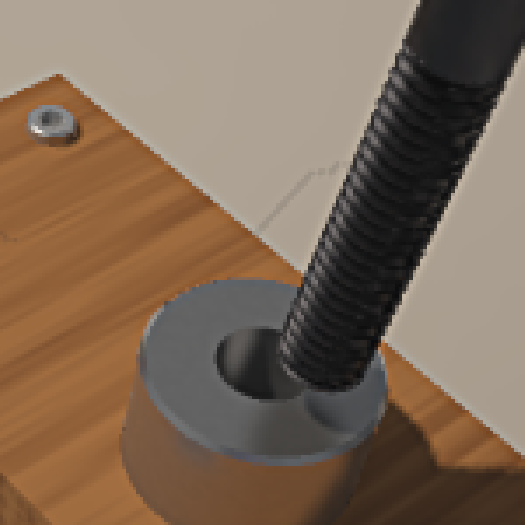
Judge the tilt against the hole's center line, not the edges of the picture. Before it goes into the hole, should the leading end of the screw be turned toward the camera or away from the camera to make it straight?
away

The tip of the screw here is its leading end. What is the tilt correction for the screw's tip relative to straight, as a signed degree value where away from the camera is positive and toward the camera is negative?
+4°

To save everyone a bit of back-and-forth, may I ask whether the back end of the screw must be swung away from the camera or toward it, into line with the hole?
Toward

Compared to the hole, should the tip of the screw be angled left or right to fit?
Right.

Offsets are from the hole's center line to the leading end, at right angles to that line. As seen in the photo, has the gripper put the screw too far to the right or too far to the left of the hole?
It has put it too far to the right.

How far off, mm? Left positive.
-3.3 mm

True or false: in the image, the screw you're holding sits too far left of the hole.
False

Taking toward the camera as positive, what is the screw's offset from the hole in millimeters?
1.9 mm

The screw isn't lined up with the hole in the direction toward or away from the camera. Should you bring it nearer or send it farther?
Farther
